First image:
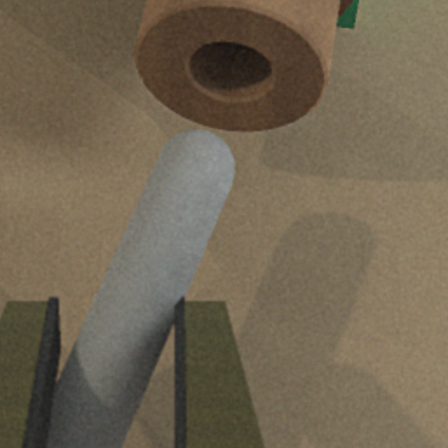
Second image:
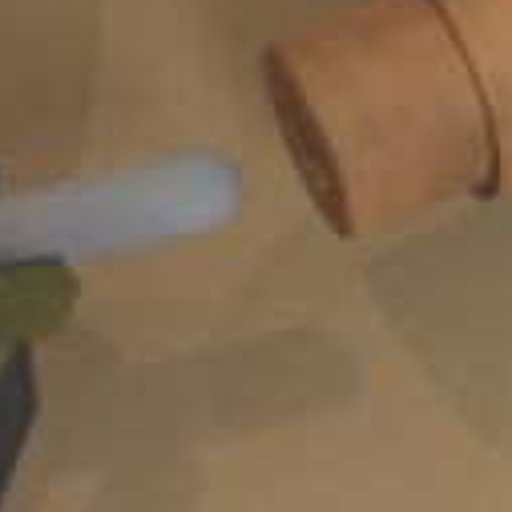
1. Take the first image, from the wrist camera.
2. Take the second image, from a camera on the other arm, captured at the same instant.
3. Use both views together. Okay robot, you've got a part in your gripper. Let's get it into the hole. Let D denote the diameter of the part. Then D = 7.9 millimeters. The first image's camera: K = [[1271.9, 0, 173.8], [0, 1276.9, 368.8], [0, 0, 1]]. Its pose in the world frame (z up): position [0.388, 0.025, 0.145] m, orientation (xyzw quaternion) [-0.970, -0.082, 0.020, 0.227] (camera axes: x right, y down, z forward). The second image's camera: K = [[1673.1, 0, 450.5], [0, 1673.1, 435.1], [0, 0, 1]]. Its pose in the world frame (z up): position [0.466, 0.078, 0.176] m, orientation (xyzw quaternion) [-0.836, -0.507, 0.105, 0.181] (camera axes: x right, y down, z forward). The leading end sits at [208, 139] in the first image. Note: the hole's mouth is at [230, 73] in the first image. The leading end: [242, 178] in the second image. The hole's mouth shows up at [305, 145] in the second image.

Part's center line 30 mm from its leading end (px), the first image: [99, 391]
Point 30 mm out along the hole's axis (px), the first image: [181, 328]
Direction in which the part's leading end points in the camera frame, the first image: [0.35, -0.85, 0.39]
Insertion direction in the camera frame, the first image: [0.17, -0.88, 0.44]
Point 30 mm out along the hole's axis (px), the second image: [11, 270]
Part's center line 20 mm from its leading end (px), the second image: [40, 232]
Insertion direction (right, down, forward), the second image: [0.89, -0.42, 0.20]
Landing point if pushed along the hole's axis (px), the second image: [302, 153]
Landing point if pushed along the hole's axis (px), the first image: [218, 89]

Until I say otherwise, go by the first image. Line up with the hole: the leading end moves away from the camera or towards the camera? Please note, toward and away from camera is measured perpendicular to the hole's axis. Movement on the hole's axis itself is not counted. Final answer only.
Towards

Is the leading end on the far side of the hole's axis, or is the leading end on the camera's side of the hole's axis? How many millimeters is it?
Far side, 3 mm

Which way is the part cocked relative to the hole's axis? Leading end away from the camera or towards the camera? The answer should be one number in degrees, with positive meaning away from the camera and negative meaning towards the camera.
-3

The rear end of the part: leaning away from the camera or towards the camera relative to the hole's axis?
Away

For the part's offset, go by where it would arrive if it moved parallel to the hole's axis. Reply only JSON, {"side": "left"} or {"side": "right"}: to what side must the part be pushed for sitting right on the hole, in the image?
{"side": "right"}

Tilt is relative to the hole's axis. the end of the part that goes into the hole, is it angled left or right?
right

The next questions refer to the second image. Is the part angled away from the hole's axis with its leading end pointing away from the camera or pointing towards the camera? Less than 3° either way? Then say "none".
Towards

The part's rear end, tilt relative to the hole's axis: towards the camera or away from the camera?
Away

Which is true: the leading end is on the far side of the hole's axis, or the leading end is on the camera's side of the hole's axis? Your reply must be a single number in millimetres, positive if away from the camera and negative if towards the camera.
3

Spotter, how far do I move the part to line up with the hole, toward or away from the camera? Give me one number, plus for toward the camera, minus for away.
+3 mm
